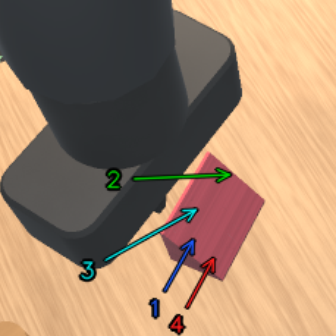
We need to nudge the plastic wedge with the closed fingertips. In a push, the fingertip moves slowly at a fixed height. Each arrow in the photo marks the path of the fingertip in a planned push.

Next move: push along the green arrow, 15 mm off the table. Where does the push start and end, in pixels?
From [133, 178] to [229, 174]

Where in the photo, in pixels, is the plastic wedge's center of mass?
[208, 217]

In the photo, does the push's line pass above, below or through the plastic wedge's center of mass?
Above it

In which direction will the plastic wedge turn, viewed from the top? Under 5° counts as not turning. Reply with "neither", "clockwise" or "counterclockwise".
clockwise
